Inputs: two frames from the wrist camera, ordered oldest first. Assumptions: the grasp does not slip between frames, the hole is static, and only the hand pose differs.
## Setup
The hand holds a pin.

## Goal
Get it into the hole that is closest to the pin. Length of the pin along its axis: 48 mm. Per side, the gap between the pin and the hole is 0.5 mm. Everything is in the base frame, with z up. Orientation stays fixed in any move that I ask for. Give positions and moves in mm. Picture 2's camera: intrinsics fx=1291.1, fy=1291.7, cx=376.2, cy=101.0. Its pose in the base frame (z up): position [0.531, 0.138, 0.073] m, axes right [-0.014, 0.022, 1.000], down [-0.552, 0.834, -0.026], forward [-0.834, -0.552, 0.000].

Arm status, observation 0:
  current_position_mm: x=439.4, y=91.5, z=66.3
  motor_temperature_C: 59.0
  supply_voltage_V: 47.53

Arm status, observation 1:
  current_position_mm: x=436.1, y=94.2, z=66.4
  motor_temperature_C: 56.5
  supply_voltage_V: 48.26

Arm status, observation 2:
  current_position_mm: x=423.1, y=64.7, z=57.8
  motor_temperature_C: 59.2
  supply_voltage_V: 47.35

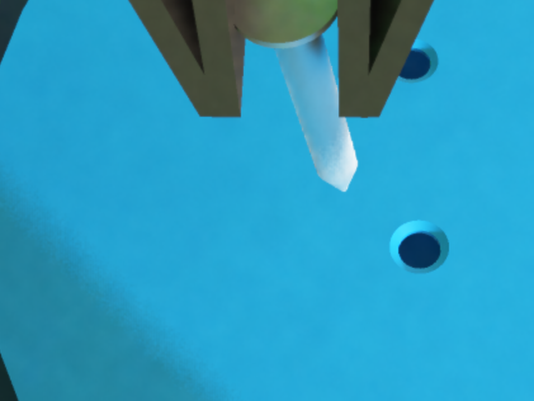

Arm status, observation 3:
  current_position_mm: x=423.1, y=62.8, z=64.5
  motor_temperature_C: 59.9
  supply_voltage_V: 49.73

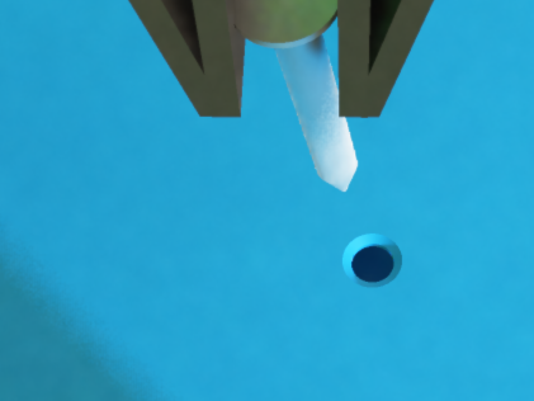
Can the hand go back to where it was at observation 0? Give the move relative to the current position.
x=16.3, y=28.7, z=1.8
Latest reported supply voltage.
49.73 V
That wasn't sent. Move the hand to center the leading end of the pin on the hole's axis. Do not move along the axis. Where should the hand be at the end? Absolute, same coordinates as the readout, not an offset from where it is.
x=423.1, y=63.4, z=67.8
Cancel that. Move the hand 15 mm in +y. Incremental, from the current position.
x=0.0, y=15.0, z=0.0
